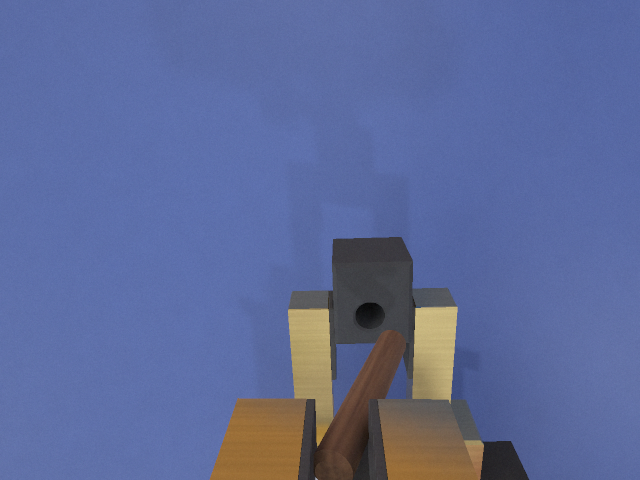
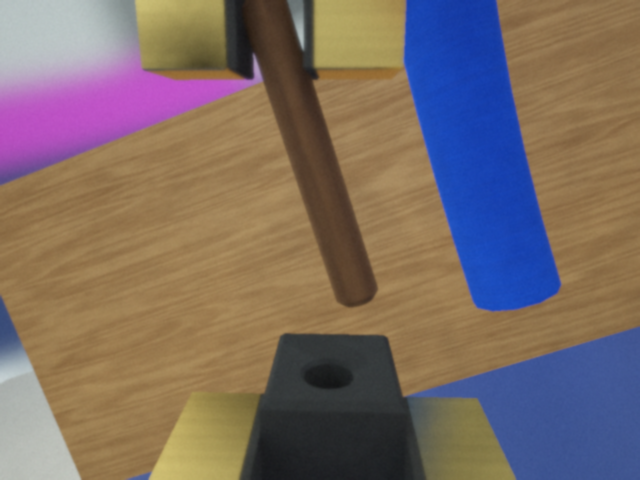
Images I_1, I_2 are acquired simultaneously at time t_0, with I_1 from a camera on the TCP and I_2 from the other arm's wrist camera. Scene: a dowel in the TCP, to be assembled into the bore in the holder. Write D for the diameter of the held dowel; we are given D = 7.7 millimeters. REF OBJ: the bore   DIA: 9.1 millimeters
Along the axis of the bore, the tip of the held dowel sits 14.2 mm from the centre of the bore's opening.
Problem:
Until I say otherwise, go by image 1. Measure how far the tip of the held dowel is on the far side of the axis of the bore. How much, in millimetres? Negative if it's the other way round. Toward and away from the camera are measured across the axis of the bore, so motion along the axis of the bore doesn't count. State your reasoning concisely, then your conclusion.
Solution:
Image 1: tip at (393, 341), bore at (370, 316)
Image 2: tip at (359, 301), bore at (328, 372)
Let g be the gap along the axis, d the offset away from image 1's camera, and s the offset to the right in image 1
s ≈ 5.2 mm
In image 1 it looks 7.3 mm out along the axis: 0.46 g + 0.89 d - 0.04 s = 7.3
In image 2 it looks 12.1 mm out along the axis: 0.86 g - 0.5 d + 0.08 s = 12.1
Solving: g = 14.2 mm, d = 1.1 mm
=> 1.1
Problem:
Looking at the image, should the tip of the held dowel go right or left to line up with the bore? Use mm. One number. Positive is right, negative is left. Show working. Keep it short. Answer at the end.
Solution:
Tip at (393, 341), bore at (370, 316)
Gap along the axis ≈ 14.2 mm
Pushed straight in, it lands at (387, 317)
Its miss has a component of 17.0 px right
Scale that way ≈ 3.28 px/mm
Offset = 17.0 / 3.28 = 5.2 mm
=> -5.2
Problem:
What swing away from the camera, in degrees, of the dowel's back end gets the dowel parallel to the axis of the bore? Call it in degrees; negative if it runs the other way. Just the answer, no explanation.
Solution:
7
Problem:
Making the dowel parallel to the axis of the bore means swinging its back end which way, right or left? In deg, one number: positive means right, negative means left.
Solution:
17
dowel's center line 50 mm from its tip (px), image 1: (333, 465)
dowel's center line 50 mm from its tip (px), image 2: (265, 12)
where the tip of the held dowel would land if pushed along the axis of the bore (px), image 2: (357, 374)
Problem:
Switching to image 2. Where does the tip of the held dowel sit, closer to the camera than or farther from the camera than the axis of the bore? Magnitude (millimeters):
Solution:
closer, 0.1 mm
